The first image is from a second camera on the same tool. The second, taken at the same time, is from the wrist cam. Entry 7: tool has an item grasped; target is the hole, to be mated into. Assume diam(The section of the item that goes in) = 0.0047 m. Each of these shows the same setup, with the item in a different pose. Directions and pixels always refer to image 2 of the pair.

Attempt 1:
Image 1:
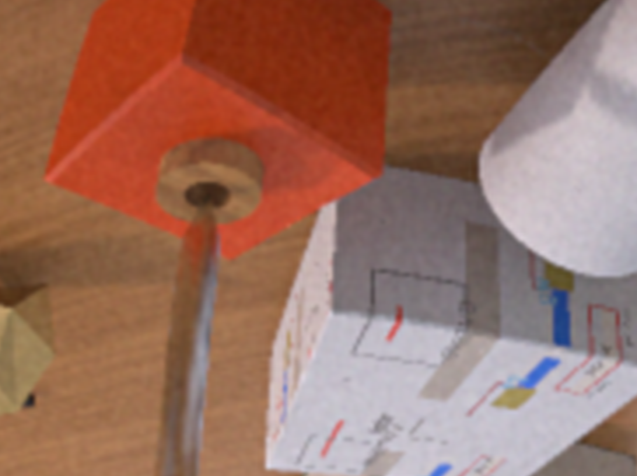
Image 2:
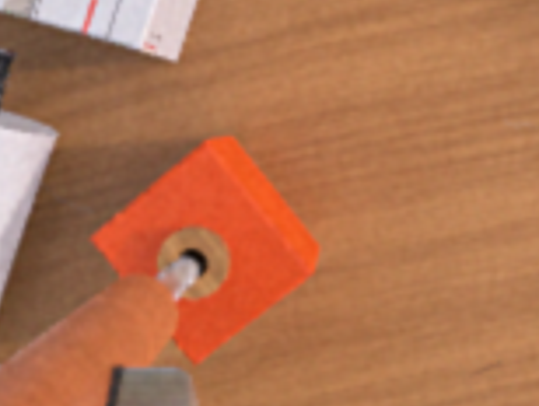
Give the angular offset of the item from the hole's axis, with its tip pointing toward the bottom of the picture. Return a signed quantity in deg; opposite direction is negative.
0

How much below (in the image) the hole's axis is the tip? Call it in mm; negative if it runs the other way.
0
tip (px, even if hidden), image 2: [192, 264]
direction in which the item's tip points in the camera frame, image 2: [0.00, -0.27, 0.96]

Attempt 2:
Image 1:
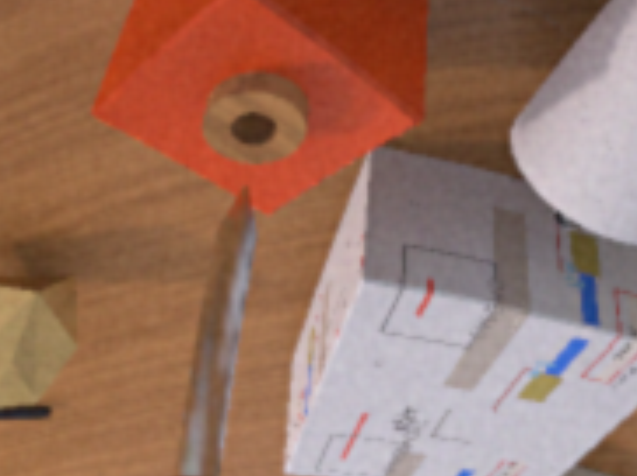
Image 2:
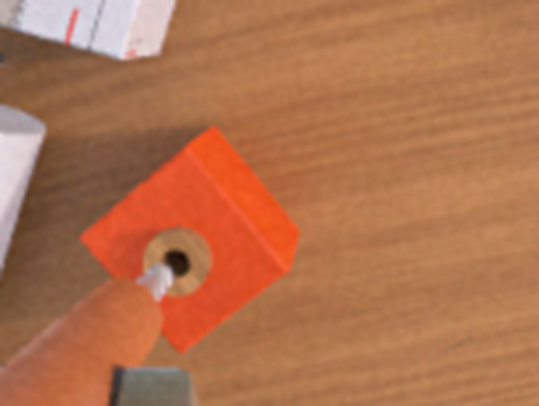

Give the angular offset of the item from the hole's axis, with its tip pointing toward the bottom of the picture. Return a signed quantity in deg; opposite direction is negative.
7

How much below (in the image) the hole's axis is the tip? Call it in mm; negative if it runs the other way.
-1
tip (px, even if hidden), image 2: [164, 271]
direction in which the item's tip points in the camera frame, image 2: [-0.07, -0.25, 0.97]

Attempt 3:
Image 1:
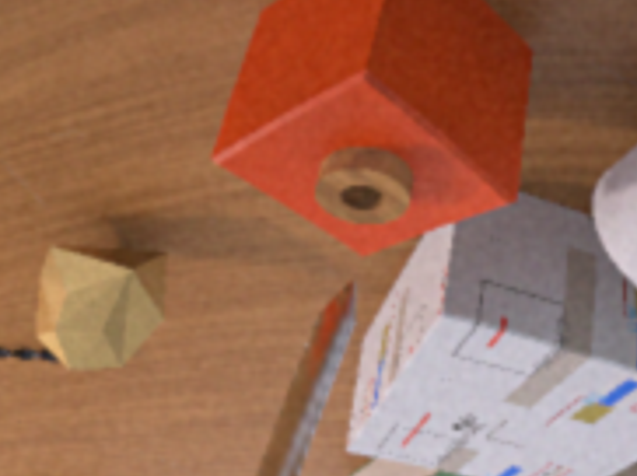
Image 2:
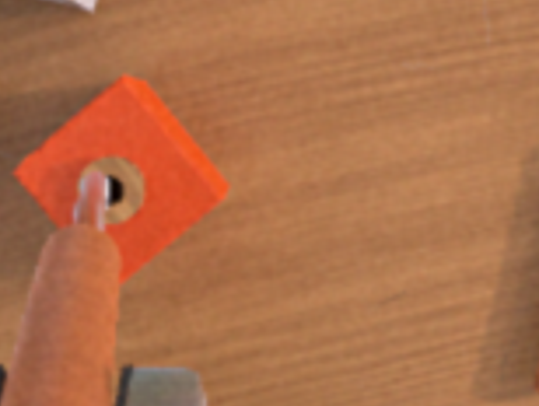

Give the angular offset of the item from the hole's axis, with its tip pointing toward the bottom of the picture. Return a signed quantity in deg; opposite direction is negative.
-13

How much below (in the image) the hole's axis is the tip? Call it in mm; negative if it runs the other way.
-4
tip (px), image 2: [97, 172]
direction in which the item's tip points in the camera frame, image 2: [-0.21, -0.48, 0.85]

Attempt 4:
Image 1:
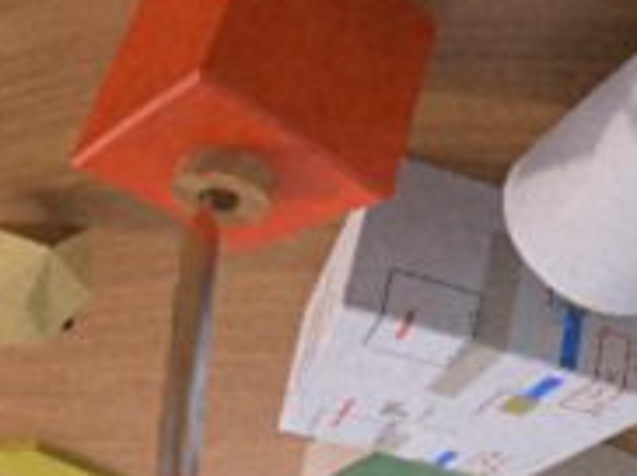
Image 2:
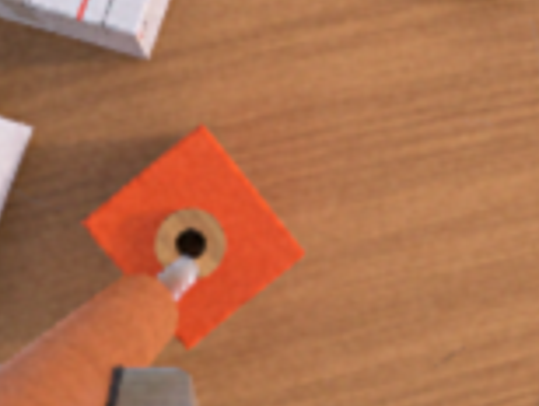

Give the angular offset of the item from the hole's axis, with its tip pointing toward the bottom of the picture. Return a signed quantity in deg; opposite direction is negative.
-4

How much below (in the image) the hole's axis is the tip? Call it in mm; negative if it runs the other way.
3
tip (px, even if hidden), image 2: [192, 264]
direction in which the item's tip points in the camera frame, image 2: [0.00, -0.27, 0.96]
